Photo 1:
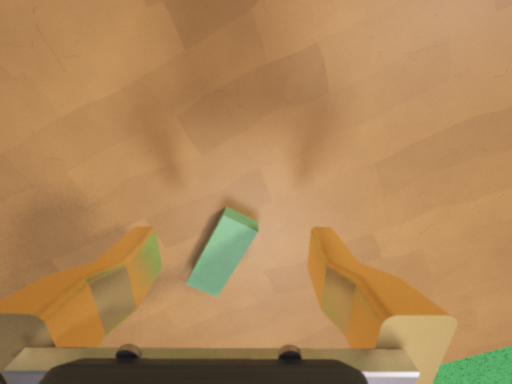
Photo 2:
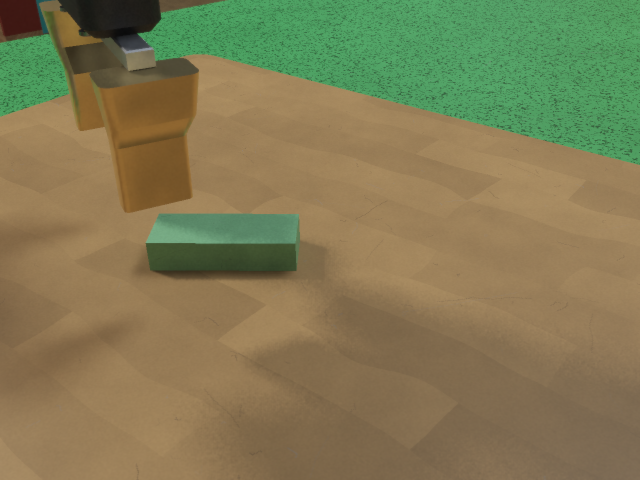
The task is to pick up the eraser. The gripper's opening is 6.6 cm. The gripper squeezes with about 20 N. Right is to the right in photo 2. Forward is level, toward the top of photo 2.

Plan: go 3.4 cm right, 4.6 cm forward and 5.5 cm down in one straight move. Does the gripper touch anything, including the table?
Yes
